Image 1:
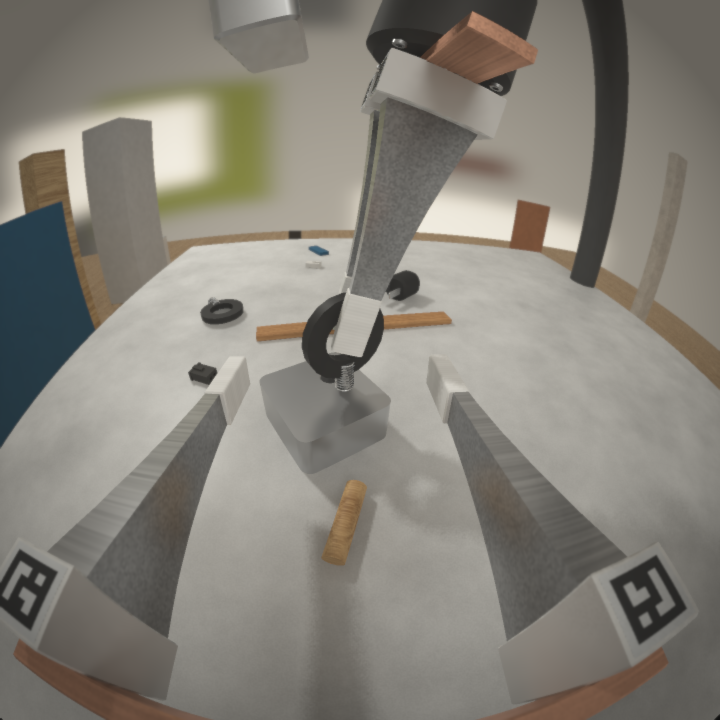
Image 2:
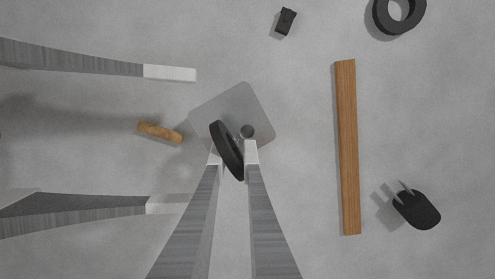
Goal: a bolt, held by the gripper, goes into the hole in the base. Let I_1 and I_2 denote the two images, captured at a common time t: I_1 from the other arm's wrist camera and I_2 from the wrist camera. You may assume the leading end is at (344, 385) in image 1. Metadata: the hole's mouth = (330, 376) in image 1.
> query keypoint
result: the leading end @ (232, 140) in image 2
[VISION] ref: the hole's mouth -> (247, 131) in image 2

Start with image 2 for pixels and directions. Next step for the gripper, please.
Shift the bolt 12 mm right and 7 mm up in the image. Then slide it straight in.

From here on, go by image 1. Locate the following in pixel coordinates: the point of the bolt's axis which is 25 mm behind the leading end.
(344, 344)

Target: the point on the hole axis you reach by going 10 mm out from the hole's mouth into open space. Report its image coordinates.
(330, 361)

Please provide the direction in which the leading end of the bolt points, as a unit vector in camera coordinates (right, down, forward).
[-0.03, 0.83, 0.55]

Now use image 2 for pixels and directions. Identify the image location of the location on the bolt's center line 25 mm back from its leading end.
(230, 148)

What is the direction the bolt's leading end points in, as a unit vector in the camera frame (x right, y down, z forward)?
[-0.03, -0.18, 0.98]

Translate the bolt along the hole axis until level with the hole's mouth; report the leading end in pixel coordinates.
(232, 140)

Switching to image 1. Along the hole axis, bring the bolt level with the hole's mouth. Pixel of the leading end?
(344, 389)
